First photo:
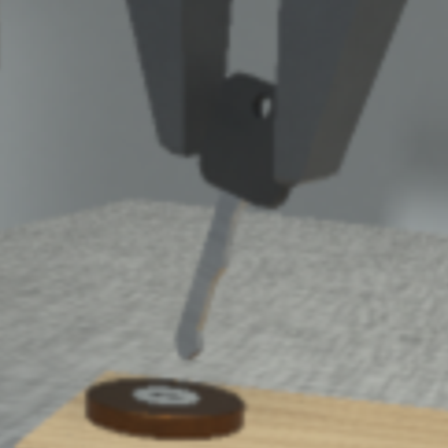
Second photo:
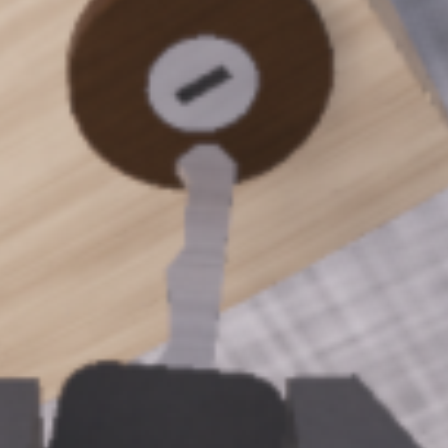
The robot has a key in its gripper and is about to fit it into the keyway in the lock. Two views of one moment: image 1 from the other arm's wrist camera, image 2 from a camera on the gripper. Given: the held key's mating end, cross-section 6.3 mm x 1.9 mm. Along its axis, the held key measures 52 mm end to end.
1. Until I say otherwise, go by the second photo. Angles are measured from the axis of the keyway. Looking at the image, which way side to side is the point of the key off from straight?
Right

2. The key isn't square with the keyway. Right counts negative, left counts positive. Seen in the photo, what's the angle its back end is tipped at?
13°

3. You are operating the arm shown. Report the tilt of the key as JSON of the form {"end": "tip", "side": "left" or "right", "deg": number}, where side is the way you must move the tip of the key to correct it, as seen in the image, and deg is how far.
{"end": "tip", "side": "left", "deg": 13}

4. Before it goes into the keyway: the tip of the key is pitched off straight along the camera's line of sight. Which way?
Toward the lens

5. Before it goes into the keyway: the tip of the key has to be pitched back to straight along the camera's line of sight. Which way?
Away from the lens

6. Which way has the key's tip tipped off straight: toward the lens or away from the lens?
Toward the lens, by 5°.

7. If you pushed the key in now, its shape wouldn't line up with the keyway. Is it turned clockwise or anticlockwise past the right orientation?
It's turned clockwise past it.

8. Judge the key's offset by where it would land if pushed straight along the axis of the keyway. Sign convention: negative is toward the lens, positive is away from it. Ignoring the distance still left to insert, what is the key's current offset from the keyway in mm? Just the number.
4.2

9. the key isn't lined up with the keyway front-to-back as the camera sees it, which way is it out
back, away from the camera

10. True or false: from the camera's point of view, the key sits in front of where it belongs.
False

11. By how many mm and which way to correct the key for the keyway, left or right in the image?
1.0 mm right

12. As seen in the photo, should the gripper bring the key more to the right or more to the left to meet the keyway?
It should bring it more to the right.
